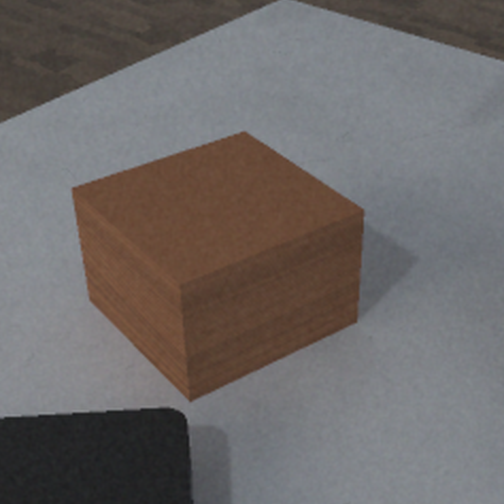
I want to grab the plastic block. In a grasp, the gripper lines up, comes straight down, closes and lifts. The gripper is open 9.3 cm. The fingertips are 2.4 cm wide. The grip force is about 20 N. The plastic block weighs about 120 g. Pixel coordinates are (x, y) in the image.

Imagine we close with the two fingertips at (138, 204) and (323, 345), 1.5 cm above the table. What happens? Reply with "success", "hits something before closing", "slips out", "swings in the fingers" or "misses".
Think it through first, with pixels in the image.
Way in: clear.
The fingers overlap it by 2.5 cm from their tips.
Width at the pads: 5.8 cm
Once gripped, the pads press on it head-on.
Weight: about 120 g
Center of mass: (219, 257), 0.1 cm horizontally from the middle of where it's gripped
The pads can hold that.
Answer: success
